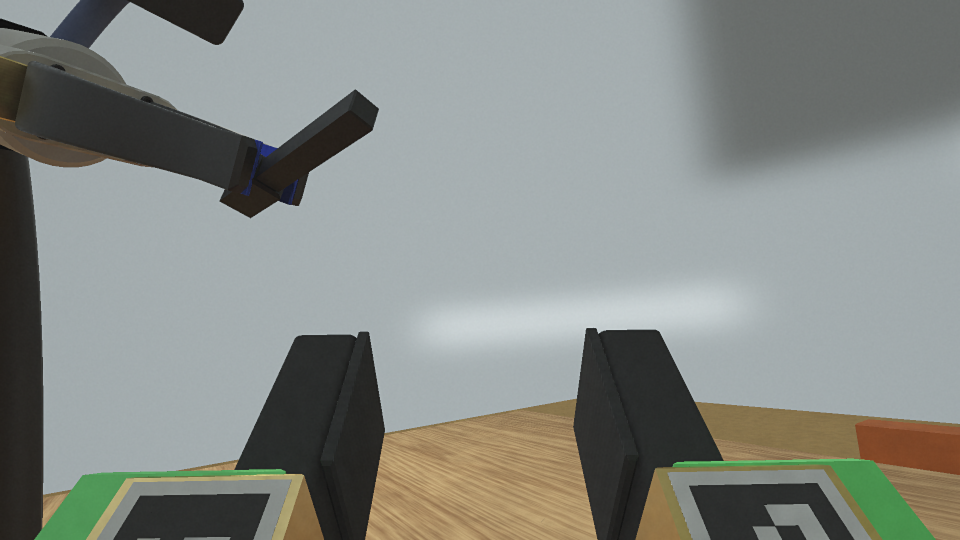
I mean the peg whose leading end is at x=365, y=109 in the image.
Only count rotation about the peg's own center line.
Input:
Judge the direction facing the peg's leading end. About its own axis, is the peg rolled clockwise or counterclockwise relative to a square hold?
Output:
clockwise
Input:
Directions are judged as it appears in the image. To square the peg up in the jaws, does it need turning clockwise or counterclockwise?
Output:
counterclockwise
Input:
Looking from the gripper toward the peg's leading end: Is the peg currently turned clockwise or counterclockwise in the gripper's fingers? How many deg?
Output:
counterclockwise, 26°
